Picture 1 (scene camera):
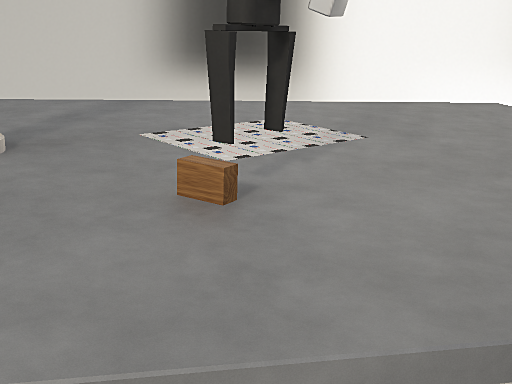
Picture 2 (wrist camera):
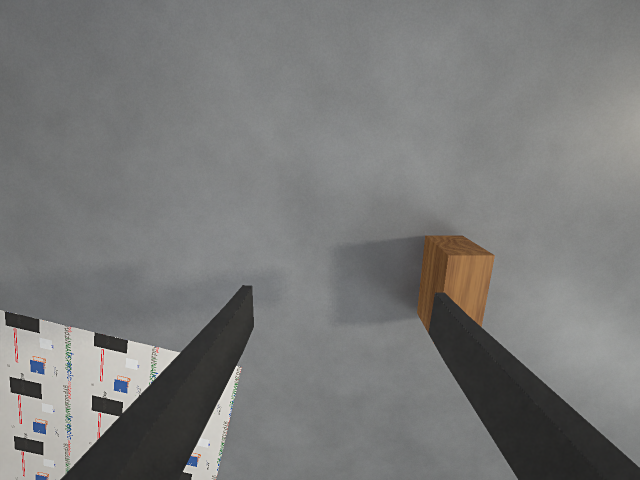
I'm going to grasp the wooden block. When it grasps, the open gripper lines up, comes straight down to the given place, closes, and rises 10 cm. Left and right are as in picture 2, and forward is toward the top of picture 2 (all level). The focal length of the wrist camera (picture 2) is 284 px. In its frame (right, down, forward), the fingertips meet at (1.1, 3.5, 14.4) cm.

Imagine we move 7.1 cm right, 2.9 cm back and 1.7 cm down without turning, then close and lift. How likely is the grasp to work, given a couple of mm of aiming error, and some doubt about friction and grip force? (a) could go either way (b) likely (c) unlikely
a

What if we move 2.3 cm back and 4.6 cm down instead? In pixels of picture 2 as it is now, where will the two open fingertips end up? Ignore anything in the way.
(272, 301) and (404, 306)

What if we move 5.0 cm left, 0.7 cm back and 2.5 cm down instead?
(181, 293) and (330, 299)
